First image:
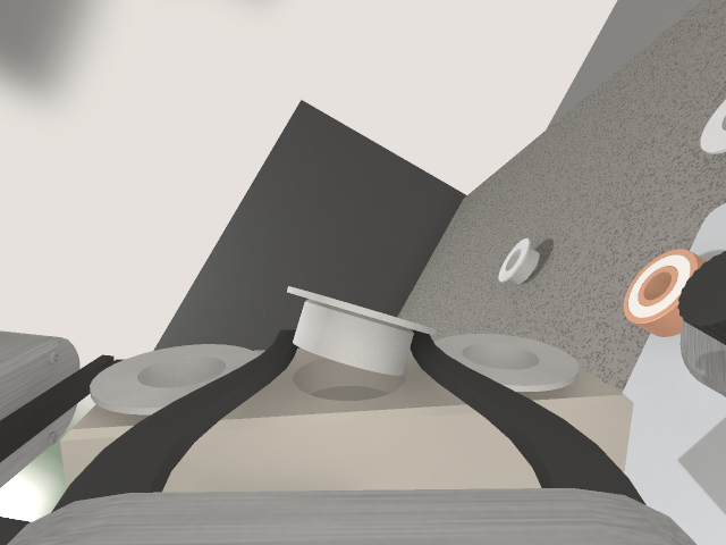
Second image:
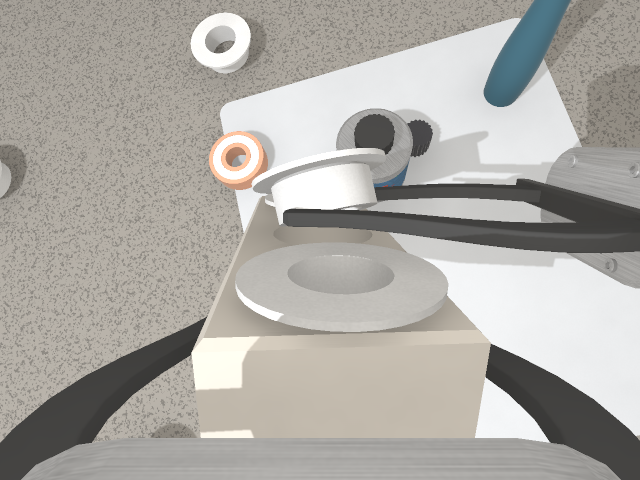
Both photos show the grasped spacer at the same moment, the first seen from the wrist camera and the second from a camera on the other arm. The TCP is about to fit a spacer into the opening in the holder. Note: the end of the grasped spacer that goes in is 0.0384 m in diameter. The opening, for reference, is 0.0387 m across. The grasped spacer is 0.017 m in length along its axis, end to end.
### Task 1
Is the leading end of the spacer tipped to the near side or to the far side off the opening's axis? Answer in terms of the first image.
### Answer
Near side

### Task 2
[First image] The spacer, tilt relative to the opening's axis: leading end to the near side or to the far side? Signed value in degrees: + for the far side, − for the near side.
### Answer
-14

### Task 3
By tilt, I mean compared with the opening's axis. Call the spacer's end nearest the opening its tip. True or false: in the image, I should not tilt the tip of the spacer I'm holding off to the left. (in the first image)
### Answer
True

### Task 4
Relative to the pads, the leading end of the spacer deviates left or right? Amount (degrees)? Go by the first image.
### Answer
Left, 16°

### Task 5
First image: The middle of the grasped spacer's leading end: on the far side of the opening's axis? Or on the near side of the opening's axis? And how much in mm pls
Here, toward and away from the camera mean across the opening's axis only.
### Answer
Near side, 2 mm
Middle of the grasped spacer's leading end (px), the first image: (347, 357)
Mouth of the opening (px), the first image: (349, 375)
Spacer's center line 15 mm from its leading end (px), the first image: (360, 314)
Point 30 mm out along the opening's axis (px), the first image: (349, 290)
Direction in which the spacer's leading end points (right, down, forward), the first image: [-0.28, 0.96, -0.07]
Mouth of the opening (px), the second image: (322, 232)
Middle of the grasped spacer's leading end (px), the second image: (328, 215)
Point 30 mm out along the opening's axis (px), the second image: (323, 154)
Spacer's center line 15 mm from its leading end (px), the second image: (319, 177)
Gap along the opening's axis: 7 mm
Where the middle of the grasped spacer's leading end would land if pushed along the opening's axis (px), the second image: (328, 233)
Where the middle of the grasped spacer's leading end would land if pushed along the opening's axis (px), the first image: (347, 377)

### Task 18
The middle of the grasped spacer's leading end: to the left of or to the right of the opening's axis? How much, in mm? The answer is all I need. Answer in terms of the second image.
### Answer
Right, 2 mm

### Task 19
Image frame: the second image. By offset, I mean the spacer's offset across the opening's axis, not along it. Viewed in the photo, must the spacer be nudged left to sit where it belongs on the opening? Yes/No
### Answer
Yes

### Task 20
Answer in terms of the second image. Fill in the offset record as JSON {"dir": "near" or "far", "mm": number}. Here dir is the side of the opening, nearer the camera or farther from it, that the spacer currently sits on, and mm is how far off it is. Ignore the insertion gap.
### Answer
{"dir": "near", "mm": 1}
